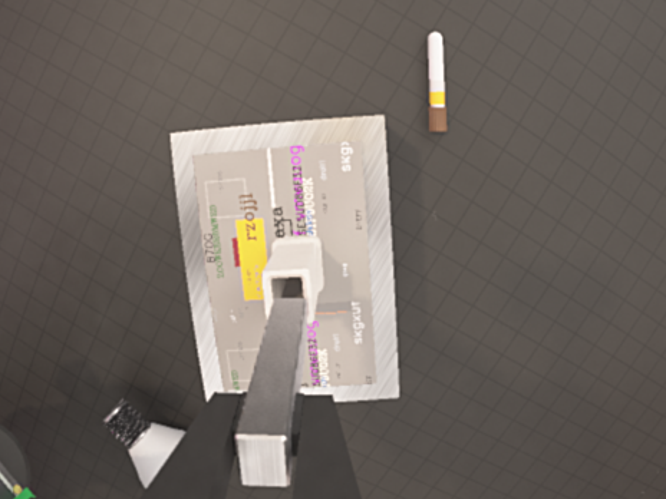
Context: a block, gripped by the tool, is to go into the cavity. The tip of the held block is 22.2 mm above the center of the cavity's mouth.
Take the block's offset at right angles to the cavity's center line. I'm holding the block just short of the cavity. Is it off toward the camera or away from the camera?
It's off toward the camera.
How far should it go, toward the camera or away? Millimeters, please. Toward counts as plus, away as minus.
-1.0 mm
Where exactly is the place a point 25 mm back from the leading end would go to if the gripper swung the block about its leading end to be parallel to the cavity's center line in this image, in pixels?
(283, 344)
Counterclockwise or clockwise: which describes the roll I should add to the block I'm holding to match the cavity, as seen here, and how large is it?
Counterclockwise, 4°.
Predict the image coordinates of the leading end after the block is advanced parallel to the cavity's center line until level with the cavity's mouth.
(295, 297)
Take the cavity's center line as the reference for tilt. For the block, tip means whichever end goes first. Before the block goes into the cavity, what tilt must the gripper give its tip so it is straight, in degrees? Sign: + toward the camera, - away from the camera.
-5°
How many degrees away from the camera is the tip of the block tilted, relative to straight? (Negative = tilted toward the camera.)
-5°
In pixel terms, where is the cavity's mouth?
(287, 298)
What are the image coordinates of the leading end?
(290, 317)
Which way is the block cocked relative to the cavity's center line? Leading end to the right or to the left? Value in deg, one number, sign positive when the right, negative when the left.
-2
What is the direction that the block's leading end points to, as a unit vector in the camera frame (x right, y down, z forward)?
[-0.02, -0.30, 0.96]
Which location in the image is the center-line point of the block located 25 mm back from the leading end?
(283, 351)
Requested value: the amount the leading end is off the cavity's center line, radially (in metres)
0.0032 m
